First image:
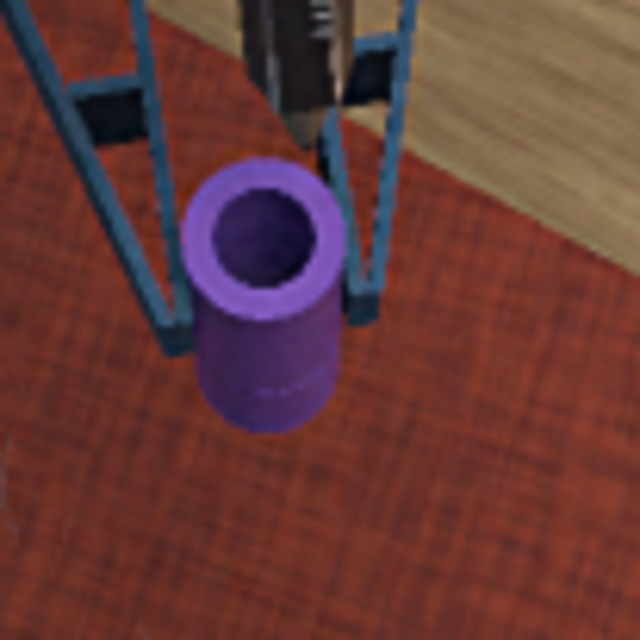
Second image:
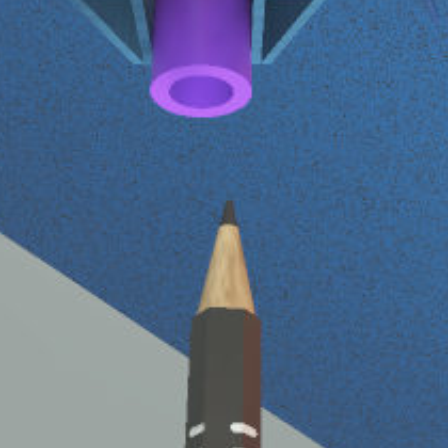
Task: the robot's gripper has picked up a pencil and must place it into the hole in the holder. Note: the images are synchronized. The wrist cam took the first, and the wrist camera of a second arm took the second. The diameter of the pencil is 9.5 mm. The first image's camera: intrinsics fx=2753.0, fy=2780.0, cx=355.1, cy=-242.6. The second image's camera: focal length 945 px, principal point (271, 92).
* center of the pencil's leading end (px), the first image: (306, 148)
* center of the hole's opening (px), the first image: (264, 238)
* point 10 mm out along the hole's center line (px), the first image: (263, 205)
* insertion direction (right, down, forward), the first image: [-0.02, 0.46, 0.89]
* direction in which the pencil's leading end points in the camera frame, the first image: [0.01, 0.51, 0.86]
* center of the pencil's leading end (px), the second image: (229, 201)
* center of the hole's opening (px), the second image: (201, 92)
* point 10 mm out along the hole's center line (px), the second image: (200, 148)
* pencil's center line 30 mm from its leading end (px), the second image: (223, 410)
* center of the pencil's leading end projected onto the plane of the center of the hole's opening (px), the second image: (228, 87)
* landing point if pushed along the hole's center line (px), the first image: (305, 215)

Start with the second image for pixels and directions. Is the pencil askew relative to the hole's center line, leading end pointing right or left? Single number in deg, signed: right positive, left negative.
1

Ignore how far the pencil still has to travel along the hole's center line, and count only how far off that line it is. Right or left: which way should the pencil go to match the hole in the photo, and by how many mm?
Left, 4.3 mm

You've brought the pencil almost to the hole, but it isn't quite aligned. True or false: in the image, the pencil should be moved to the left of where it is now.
True

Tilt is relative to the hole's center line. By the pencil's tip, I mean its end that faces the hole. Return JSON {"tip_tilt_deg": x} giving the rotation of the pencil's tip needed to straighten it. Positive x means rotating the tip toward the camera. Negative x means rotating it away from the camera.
{"tip_tilt_deg": 3}

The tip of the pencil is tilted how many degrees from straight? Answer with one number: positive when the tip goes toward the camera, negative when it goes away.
-3°

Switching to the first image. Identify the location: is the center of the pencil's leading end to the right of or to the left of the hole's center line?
right
